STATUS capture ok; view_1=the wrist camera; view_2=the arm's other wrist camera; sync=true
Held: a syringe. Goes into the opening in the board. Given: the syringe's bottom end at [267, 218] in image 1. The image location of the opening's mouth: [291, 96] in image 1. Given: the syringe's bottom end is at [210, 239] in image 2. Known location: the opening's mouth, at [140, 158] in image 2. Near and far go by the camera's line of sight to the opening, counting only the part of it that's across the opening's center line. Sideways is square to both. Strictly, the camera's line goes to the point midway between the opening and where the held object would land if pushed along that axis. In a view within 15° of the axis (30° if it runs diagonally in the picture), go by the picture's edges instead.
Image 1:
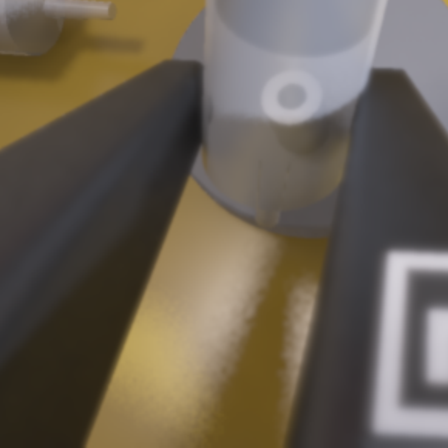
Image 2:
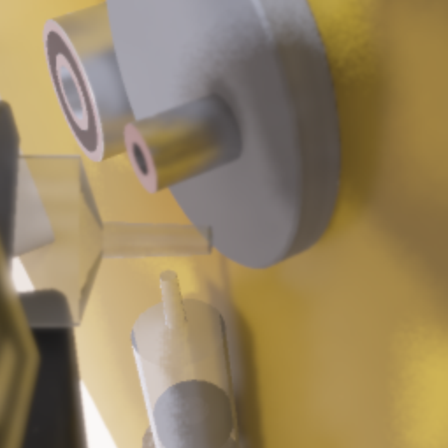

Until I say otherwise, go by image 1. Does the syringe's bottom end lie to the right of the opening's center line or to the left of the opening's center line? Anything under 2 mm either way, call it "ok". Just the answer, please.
left
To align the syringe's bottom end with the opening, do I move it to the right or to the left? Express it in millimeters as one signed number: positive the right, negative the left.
14
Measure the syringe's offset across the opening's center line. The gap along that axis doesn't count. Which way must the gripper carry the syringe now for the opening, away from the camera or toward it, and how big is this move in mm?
Away from the camera, 21 mm.
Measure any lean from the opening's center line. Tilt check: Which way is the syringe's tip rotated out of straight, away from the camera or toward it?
The tip is rotated 12.3° toward the camera.
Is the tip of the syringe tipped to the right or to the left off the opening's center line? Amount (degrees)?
20.9 degrees left
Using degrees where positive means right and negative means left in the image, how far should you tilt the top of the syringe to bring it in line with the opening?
-20.9°
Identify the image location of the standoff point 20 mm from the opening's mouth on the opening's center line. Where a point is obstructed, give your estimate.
[273, 44]
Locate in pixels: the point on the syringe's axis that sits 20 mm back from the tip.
[277, 144]
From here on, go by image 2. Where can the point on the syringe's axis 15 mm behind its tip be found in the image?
[101, 240]
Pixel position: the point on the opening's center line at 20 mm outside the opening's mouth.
[26, 201]
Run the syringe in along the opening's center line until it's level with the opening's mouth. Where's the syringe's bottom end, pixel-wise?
[216, 237]
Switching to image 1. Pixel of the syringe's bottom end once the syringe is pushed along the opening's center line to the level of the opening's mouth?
[268, 220]
